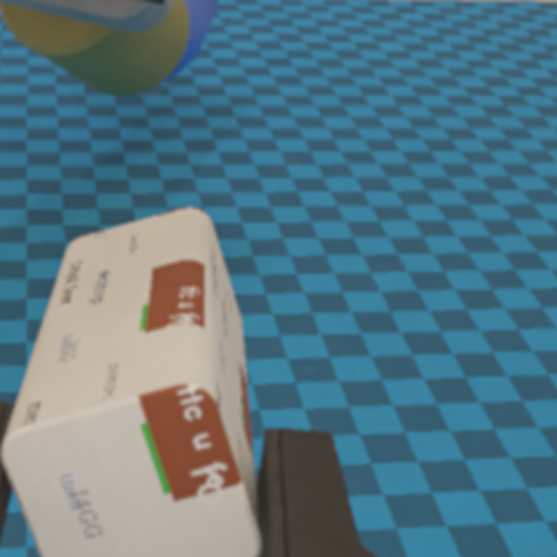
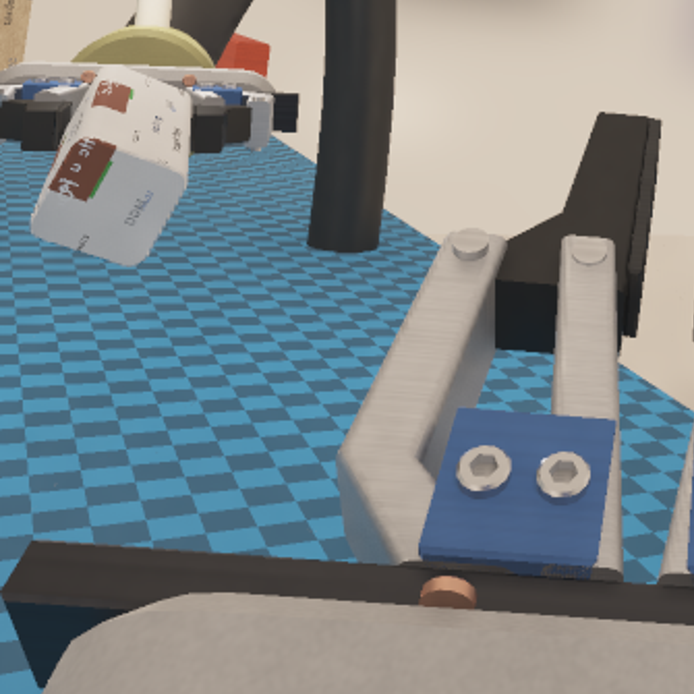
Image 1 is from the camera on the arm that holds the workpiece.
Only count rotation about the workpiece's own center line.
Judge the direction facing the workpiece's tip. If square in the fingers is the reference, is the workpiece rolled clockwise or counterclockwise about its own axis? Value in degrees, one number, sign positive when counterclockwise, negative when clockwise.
-22.6
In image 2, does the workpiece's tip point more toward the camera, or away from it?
toward
